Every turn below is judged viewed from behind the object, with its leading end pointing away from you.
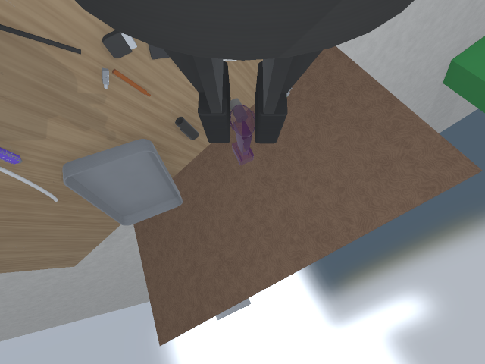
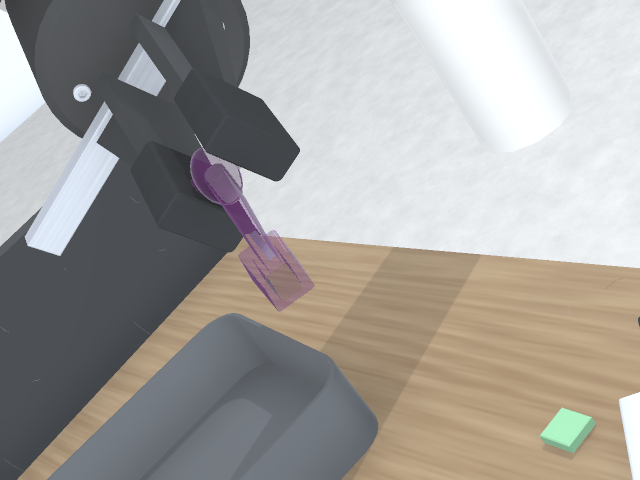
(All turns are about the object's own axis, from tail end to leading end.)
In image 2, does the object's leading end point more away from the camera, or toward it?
Toward
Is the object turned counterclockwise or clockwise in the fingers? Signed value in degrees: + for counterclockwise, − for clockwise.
+26
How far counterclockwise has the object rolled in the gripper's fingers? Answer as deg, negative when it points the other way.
+26
